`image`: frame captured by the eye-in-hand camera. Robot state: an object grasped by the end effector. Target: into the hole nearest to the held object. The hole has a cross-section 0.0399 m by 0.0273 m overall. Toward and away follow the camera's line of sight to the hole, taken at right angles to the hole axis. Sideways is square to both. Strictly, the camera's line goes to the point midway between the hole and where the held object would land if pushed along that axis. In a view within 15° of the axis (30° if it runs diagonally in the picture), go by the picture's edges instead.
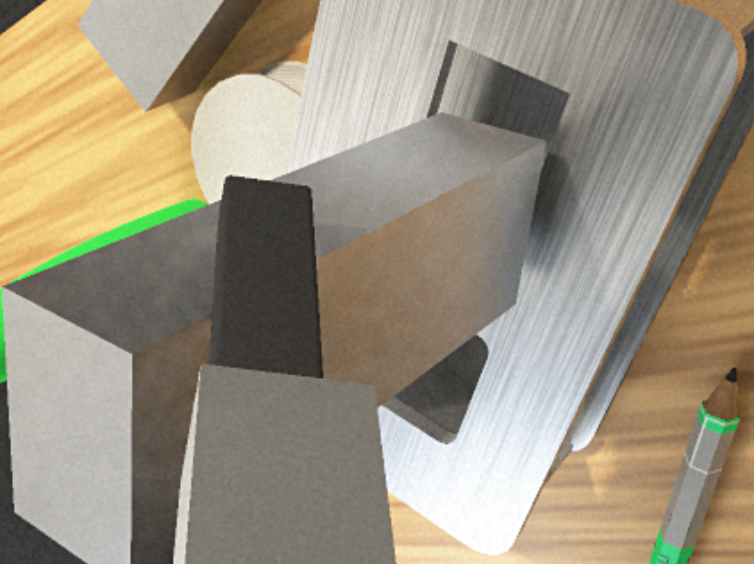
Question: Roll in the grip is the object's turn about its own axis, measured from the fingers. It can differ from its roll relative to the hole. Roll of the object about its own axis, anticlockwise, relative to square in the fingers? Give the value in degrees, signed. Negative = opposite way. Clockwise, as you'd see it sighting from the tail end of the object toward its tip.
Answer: +11
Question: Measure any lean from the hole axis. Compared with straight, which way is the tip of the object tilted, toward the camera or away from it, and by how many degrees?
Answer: Away from the camera, 3°
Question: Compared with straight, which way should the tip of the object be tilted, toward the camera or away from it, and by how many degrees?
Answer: Toward the camera, 3°
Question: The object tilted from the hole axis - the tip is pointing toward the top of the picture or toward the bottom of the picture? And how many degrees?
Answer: down, 4 deg
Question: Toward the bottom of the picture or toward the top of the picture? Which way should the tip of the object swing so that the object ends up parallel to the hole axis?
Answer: up
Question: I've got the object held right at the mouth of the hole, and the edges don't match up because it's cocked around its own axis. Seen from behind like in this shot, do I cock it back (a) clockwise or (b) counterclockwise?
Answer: a
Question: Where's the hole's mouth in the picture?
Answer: (479,152)
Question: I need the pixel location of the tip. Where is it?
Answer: (478,208)
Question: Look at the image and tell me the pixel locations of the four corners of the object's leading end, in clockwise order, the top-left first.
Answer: (441,112), (546,140), (515,304), (419,268)
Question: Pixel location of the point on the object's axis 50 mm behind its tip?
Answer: (340,287)
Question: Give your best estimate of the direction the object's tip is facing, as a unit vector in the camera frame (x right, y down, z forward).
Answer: [0.62, -0.29, 0.72]
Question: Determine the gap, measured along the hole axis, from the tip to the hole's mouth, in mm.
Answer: 6.4 mm
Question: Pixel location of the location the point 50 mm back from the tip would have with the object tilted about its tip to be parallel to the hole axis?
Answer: (344,310)
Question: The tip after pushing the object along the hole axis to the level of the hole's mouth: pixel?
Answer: (492,198)
